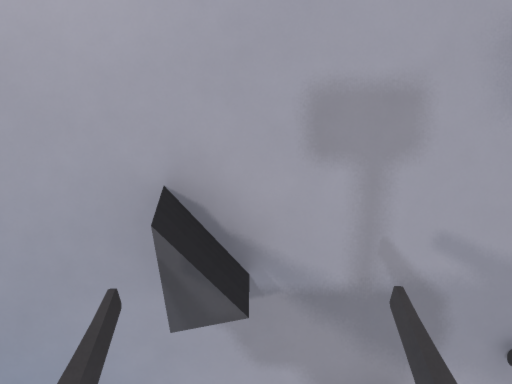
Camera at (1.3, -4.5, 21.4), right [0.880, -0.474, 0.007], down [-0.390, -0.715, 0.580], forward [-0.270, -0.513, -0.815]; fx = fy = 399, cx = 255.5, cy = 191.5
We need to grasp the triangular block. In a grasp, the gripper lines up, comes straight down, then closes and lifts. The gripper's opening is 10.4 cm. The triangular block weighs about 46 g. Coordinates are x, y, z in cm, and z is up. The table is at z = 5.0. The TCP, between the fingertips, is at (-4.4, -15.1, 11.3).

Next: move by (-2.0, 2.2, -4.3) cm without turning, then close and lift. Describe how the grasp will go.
It's held firmly, and lifts cleanly.
